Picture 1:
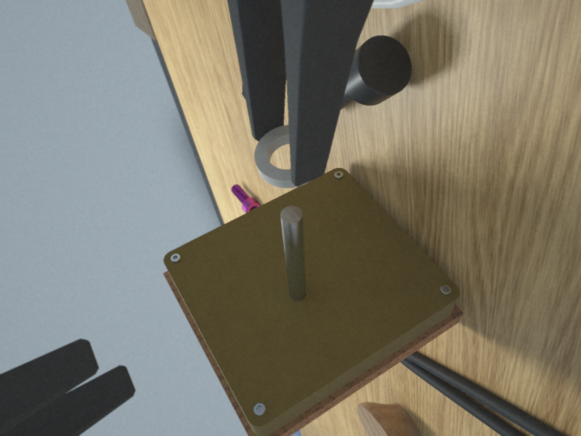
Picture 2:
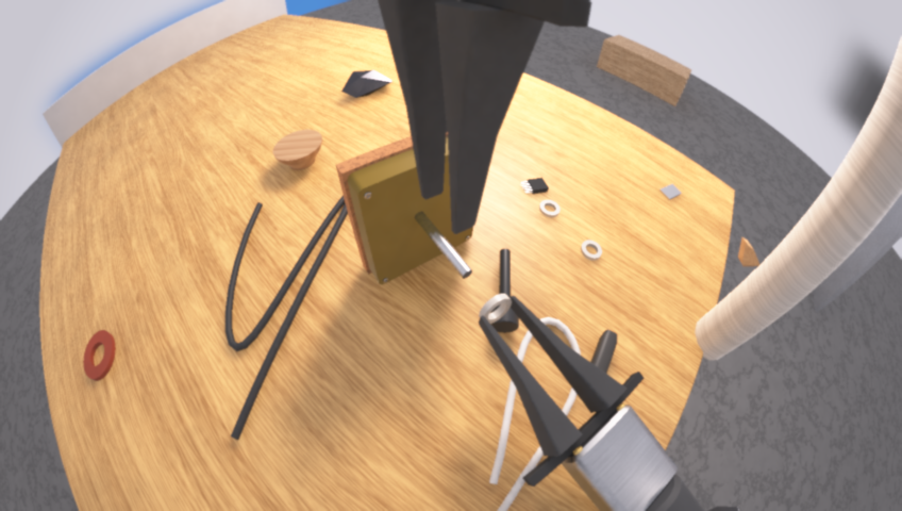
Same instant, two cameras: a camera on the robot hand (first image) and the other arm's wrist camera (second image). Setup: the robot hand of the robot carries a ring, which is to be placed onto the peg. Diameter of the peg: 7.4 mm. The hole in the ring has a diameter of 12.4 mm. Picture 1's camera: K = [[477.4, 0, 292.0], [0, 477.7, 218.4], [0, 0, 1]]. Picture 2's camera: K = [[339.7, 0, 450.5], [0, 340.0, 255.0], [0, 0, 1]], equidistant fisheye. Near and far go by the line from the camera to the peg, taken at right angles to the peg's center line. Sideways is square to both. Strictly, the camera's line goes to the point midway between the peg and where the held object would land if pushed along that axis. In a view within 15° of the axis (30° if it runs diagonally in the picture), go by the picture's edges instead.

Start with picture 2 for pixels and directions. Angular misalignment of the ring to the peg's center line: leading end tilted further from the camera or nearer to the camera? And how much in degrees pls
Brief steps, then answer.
If it were straight, the ring would be seen about 73° from end-on
It's seen about 65° from end-on
Its tail end leans 73 - 65 = 8° nearer to the camera, so its leading end points further from the camera
So: further, 8°
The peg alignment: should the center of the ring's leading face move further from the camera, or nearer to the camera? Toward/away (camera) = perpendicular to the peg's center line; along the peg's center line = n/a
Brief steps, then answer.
Picture 2: leading end at (493, 306), peg at (467, 274)
Picture 1: leading end at (290, 160), peg at (291, 214)
Let g be the gap along the axis, d the offset away from picture 2's camera, and s the offset to the right in picture 2
s ≈ -0.3 mm
In picture 2 it looks 23.3 mm out along the axis: 0.92 g + 0.4 d = 23.3
In picture 1 it looks 1.1 mm across the axis (right is positive): 0.62 d - 0.79 s = 1.1
Solving: g = 24.7 mm, d = 1.4 mm
So: nearer
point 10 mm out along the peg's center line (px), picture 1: (289, 195)
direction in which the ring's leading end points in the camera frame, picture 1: [0.15, 0.50, 0.85]
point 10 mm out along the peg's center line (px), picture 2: (477, 286)
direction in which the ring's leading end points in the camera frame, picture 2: [-0.53, -0.61, 0.59]
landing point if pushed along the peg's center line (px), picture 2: (467, 275)
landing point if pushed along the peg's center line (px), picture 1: (294, 212)
